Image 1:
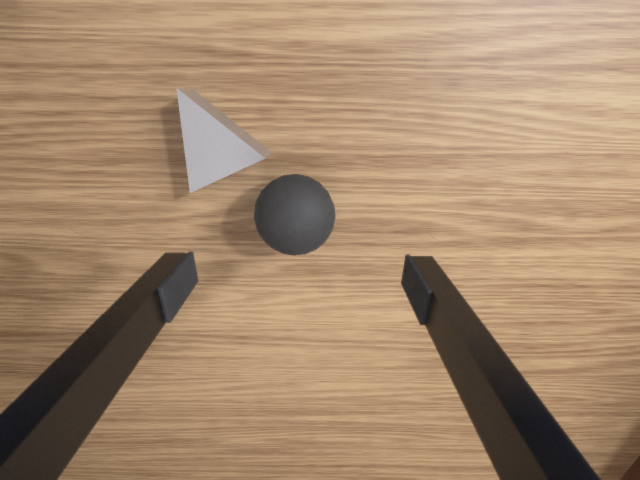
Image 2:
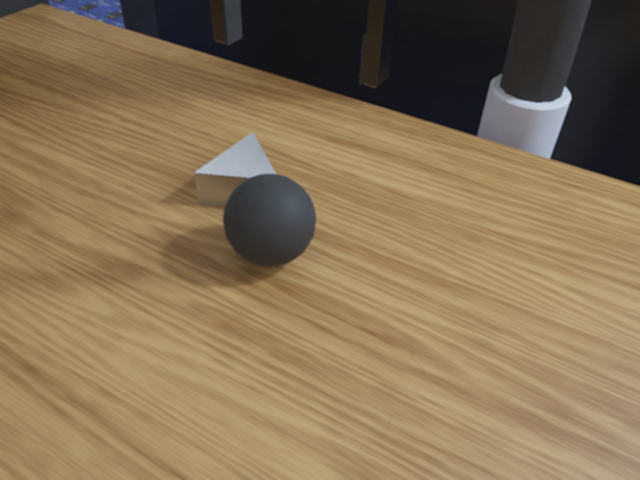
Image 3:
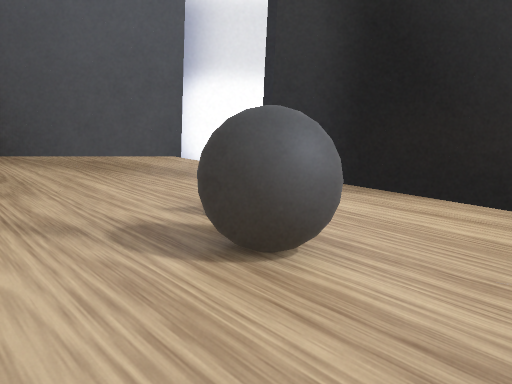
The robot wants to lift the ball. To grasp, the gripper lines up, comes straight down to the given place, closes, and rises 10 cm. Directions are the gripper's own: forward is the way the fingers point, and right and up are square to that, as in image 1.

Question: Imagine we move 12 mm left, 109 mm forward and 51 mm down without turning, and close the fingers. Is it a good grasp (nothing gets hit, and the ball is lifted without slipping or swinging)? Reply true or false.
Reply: false

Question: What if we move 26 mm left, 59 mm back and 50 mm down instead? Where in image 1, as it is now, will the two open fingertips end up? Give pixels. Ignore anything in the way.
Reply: [83, 472] and [356, 473]

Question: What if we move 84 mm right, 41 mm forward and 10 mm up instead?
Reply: [364, 218] and [528, 221]
